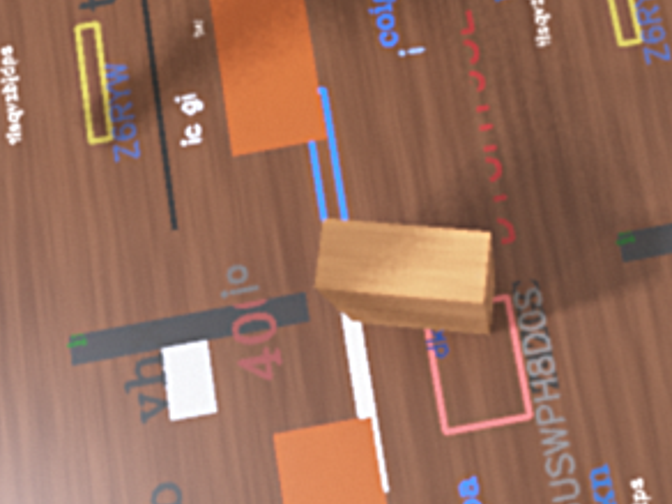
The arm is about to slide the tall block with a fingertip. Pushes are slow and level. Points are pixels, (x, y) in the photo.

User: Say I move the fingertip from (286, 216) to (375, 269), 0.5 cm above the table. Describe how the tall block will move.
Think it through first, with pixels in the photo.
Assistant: In the photo, it goes mostly right.
The center of mass is at (414, 281). Projected to the push's height, it's at (422, 297).
The push's line passes through the center of mass.
Pushing right, through the center of mass, slides it with almost no turn.
Answer: It slides along with almost no turn.
